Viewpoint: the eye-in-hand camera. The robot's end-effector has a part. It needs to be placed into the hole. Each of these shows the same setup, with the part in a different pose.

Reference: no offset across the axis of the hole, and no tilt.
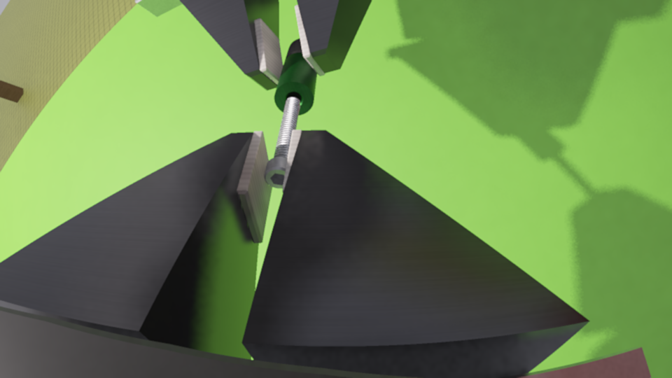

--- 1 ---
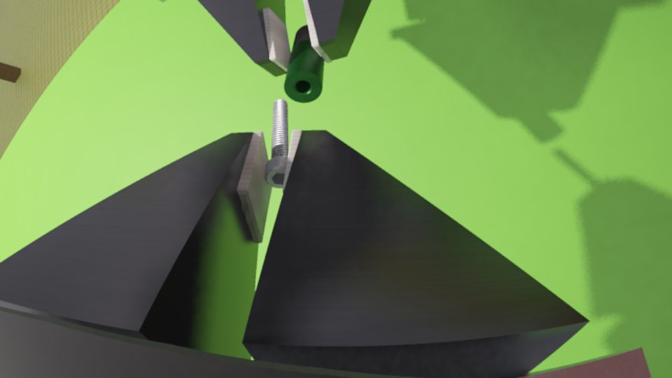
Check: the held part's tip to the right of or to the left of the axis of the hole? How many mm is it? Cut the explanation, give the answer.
Left, 5.2 mm
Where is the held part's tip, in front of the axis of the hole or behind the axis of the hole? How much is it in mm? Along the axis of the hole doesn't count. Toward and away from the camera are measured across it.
Behind, 1.9 mm
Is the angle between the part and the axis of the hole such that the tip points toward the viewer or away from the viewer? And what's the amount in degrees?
Away, 7°
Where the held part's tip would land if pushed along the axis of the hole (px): [283, 90]
